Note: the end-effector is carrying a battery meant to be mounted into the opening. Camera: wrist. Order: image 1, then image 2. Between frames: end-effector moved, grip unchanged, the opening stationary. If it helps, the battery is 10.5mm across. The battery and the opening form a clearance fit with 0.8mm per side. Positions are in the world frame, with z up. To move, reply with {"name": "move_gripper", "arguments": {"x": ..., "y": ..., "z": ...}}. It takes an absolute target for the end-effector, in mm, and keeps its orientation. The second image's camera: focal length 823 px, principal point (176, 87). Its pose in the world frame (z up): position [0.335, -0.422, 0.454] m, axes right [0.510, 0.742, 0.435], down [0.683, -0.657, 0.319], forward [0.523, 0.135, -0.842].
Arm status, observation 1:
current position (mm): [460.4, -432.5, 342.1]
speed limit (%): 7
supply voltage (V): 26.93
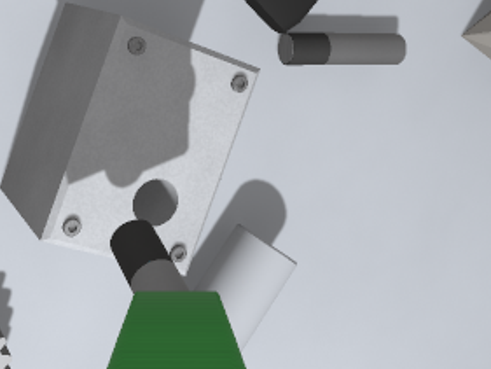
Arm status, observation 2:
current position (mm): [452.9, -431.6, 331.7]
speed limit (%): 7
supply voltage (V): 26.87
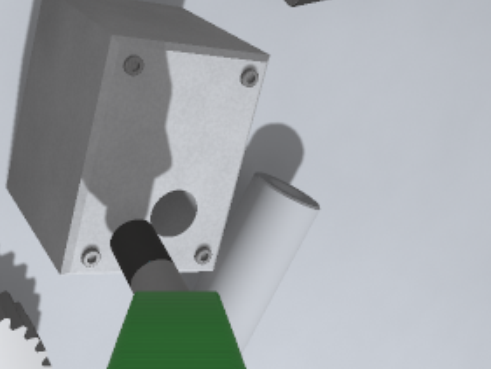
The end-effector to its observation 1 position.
{"name": "move_gripper", "arguments": {"x": 460.4, "y": -432.5, "z": 342.1}}

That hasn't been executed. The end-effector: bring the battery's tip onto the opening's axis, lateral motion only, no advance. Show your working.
Now at [452.9, -431.6, 331.7]
Move by [6.8, 10.7, 0.0]
x: 452.9 + 6.8 = 459.7
y: -431.6 + 10.7 = -420.9
z: 331.7 + 0.0 = 331.7
Answer: {"name": "move_gripper", "arguments": {"x": 459.7, "y": -420.9, "z": 331.7}}
